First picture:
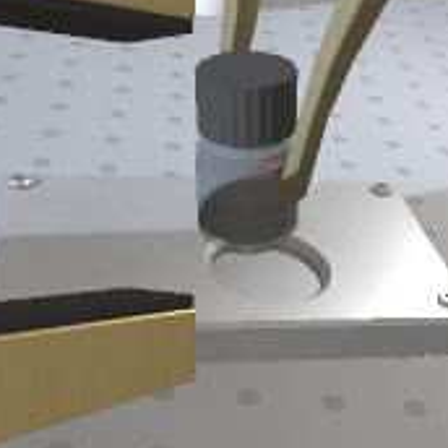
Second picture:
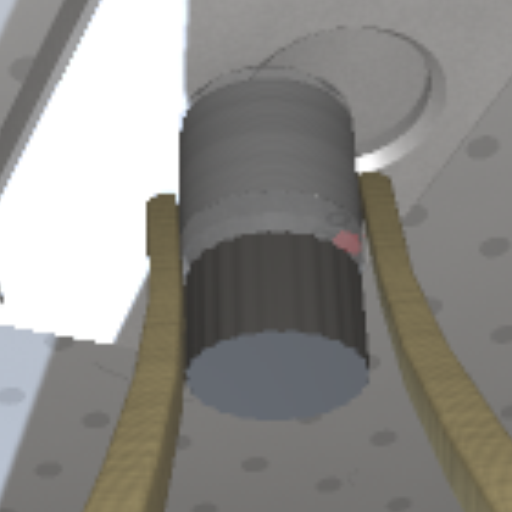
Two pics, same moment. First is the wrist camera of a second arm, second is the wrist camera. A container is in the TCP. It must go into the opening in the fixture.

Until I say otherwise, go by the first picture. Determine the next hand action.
Swing the container's tail end 9° to the right, pivoting on its leading end. Shift the container 5 mm to the right and 8 mm nearer to the camera. Then push it straight in.
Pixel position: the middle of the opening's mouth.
(267, 264)
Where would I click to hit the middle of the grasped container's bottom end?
(248, 232)
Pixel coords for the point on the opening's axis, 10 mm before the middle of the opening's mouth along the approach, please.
(275, 222)
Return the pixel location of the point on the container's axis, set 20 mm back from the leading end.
(247, 145)
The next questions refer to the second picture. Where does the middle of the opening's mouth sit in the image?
(341, 106)
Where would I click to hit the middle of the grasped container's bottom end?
(265, 109)
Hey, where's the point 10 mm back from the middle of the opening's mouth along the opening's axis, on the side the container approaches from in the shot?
(356, 166)
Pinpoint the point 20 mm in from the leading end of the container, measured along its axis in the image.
(271, 249)
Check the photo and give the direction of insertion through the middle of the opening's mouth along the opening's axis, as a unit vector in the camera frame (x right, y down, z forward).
[-0.09, -0.68, 0.73]
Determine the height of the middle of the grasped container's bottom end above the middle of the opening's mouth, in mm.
1
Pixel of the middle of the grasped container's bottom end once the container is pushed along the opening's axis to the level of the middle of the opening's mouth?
(263, 101)
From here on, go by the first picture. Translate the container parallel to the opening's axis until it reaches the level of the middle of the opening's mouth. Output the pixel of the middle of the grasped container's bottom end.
(247, 237)
